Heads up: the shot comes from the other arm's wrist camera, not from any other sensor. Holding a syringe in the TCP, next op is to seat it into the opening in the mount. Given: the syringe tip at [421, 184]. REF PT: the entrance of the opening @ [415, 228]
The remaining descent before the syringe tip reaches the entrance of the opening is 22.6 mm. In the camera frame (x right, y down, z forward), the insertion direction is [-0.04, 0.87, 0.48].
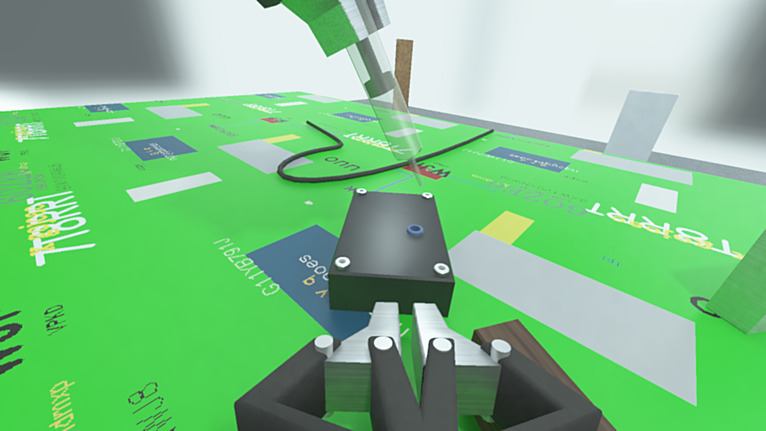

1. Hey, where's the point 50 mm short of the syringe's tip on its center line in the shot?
[381, 87]

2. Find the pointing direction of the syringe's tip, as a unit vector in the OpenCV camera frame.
[0.41, 0.77, 0.49]

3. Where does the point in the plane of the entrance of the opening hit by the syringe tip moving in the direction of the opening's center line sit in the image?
[417, 222]

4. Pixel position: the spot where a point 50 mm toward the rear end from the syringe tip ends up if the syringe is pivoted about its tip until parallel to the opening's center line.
[434, 75]

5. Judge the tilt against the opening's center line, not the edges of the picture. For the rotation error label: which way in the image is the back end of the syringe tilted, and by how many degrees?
Left, 26°

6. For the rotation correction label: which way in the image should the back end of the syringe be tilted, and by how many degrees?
Right, 26°

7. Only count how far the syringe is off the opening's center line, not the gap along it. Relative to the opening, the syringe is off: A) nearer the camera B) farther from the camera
B

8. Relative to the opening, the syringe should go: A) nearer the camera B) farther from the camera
A

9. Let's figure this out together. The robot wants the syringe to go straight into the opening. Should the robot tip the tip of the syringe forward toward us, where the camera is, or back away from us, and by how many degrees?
Forward toward us, 8 degrees.

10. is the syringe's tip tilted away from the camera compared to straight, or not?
yes
